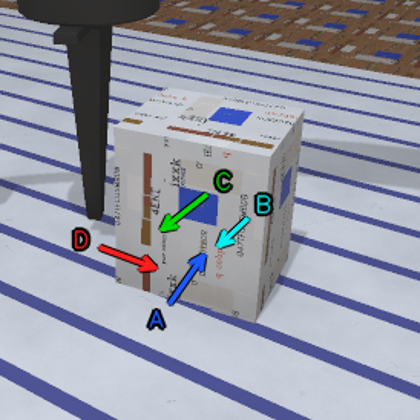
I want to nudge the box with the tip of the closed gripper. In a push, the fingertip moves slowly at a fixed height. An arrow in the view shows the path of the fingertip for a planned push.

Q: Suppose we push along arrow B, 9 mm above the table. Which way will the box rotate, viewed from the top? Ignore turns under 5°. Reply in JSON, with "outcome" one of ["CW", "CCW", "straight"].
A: {"outcome": "straight"}
